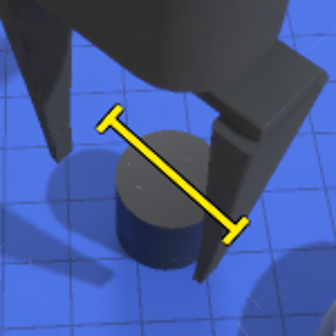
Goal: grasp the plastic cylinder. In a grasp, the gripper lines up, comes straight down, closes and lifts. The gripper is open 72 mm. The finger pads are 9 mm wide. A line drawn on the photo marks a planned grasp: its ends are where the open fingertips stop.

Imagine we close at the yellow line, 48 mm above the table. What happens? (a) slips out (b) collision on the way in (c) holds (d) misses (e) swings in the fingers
d
